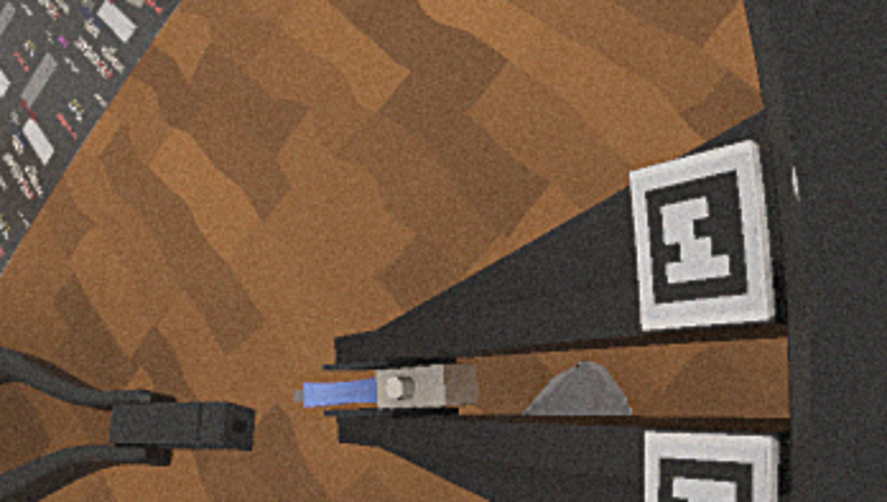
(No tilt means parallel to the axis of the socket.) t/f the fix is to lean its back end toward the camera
false
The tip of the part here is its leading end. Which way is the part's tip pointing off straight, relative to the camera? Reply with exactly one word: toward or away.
away
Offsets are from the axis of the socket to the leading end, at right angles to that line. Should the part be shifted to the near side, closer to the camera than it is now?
Yes
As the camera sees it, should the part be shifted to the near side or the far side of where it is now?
the near side
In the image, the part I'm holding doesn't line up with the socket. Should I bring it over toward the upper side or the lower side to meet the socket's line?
lower
